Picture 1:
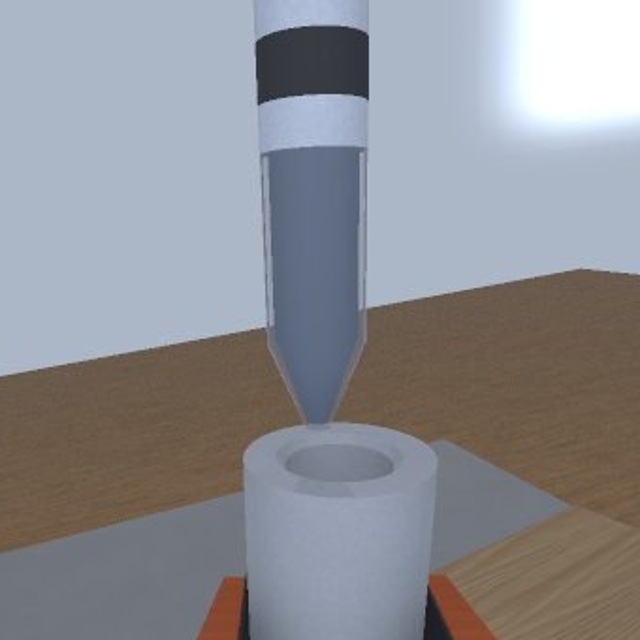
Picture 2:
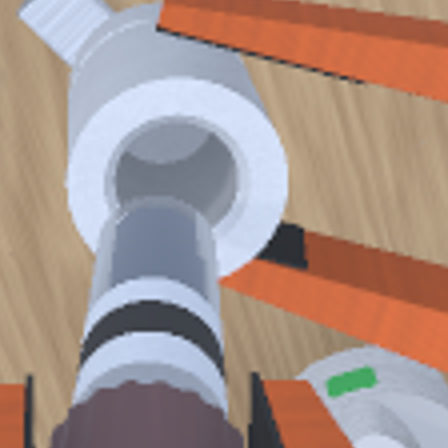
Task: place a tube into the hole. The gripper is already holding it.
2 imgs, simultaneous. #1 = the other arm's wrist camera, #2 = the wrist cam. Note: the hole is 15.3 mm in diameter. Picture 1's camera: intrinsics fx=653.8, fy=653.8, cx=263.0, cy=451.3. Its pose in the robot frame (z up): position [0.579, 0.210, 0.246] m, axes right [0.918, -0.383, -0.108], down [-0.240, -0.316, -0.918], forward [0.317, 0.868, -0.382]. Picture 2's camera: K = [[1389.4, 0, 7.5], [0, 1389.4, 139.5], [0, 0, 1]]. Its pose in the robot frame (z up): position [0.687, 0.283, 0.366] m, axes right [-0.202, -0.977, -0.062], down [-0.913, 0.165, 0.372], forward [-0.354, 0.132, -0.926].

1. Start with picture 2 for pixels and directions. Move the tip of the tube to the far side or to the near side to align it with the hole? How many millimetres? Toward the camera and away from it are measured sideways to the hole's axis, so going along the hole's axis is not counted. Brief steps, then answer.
Picture 2: tip at (158, 213), hole at (177, 184)
Picture 1: tip at (317, 427), hole at (339, 455)
Let g be the gap along the axis, d the offset away from picture 2's camera, and s the offset to the right in picture 2
s ≈ -2.9 mm
In picture 2 it looks 3.0 mm out along the axis: 0.33 g + 0.94 d + 0.02 s = 3.0
In picture 1 it looks 3.9 mm out along the axis: 0.92 g - 0.19 d - 0.34 s = 3.9
Solving: g = 3.6 mm, d = 2.0 mm
Final answer: near side, 2.0 mm
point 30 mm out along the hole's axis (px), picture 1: (344, 232)
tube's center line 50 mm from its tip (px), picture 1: (311, 20)
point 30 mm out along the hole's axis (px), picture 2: (197, 279)
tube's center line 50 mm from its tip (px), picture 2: (149, 413)
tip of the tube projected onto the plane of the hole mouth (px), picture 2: (156, 203)
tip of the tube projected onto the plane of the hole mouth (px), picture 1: (317, 450)
